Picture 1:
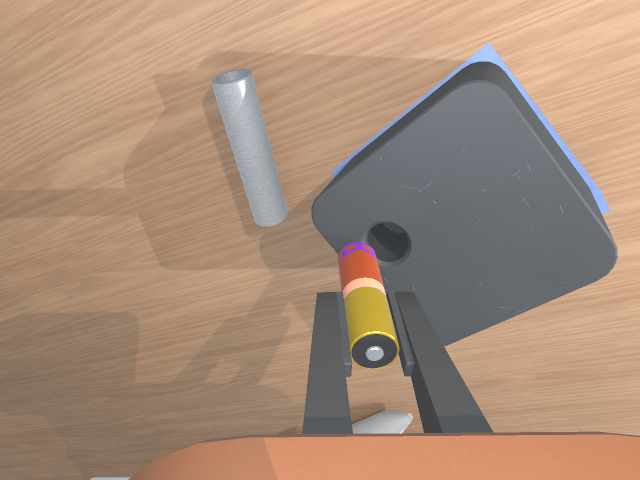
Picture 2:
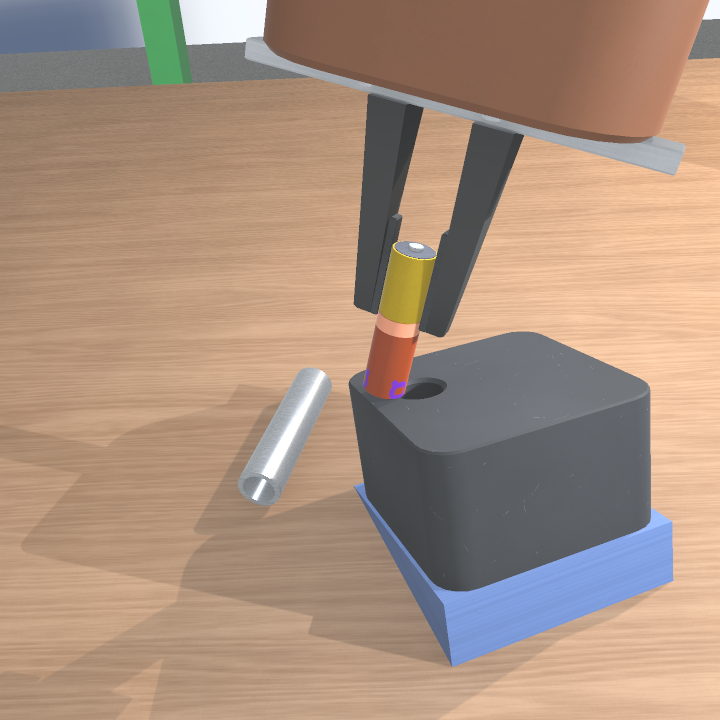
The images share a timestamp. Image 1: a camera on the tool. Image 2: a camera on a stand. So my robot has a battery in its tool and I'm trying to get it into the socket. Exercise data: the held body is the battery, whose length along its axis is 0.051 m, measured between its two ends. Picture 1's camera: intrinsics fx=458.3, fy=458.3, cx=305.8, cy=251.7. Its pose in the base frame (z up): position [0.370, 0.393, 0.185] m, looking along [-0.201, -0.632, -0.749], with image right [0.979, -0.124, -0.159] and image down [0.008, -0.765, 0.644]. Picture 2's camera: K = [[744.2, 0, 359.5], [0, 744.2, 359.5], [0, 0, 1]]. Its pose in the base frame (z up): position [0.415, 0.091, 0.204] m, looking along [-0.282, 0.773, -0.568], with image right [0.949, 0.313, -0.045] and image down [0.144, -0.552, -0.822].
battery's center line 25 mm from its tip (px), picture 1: [364, 298]
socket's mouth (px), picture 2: [419, 388]
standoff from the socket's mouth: 2.4 mm
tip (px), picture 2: [383, 388]
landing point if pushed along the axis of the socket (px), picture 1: [358, 254]
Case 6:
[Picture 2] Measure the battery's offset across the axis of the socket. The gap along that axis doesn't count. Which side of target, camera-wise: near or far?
Near.
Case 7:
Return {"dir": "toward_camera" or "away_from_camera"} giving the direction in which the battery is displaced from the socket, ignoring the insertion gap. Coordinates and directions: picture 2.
{"dir": "toward_camera"}
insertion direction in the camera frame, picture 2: [0.14, 0.93, 0.34]
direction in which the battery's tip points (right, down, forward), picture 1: [-0.01, -0.52, 0.85]
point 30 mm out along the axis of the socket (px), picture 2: [409, 303]
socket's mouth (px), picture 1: [385, 244]
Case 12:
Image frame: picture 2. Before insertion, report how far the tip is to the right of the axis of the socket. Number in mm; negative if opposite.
-11.8
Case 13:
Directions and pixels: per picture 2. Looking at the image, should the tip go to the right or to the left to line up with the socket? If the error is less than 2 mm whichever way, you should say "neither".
right
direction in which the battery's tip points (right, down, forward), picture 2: [-0.17, 0.85, 0.50]
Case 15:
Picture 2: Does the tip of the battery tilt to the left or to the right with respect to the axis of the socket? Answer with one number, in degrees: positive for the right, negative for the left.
-18
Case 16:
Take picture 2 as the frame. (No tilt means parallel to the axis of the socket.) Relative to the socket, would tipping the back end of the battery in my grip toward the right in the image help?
No
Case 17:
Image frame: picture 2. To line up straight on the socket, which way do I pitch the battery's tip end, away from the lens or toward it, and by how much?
Toward the lens, 10°
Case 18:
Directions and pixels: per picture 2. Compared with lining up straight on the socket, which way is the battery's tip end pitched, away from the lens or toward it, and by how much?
Away from the lens, 10°
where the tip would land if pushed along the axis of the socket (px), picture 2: [384, 394]
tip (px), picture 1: [356, 257]
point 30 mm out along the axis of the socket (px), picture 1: [366, 287]
